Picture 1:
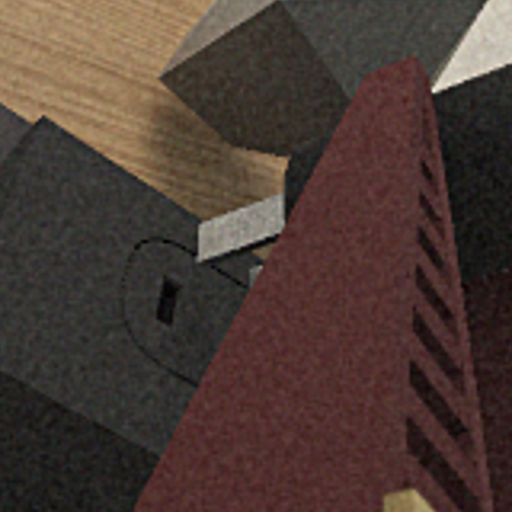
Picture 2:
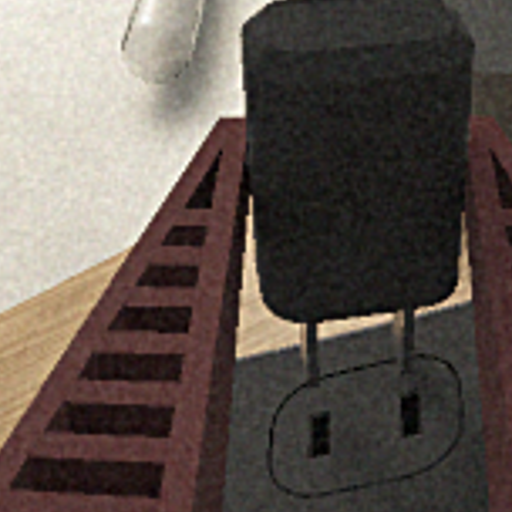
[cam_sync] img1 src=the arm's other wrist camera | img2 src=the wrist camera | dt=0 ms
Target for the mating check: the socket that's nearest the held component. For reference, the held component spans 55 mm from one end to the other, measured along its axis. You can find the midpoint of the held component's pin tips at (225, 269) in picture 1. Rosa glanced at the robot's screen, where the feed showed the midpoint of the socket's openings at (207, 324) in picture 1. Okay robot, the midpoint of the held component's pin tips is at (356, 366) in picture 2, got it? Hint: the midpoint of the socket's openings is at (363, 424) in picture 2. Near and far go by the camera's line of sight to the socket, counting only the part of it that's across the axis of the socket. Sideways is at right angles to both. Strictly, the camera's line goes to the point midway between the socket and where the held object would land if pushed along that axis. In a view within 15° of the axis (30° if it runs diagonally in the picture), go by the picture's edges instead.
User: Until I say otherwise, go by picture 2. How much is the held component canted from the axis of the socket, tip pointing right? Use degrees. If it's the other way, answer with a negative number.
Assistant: -18

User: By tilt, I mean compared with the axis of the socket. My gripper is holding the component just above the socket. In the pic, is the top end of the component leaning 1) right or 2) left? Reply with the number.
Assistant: 1

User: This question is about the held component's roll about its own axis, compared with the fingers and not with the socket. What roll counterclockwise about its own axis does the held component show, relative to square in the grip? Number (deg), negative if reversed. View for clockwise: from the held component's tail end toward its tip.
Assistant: 11

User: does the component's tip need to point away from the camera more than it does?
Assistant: no

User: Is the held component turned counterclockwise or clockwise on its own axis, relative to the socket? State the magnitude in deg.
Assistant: 11° counterclockwise

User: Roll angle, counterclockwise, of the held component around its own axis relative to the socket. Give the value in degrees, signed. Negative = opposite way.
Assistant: 11

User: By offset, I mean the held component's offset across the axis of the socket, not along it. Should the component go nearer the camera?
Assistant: Yes

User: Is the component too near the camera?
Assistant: No
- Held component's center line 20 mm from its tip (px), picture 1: (352, 224)
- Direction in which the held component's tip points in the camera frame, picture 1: [-0.88, 0.32, 0.35]
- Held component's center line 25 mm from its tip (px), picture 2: (356, 229)
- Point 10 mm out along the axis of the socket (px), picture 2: (337, 375)
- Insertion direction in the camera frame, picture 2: [0.33, 0.81, 0.47]
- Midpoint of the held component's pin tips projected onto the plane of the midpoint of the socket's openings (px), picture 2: (362, 378)
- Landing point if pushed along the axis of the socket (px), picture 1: (214, 278)

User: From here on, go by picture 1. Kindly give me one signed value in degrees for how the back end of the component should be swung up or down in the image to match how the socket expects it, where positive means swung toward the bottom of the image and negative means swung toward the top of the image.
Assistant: -18°

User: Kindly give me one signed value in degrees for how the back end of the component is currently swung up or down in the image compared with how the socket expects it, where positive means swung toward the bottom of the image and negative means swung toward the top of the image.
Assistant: +18°
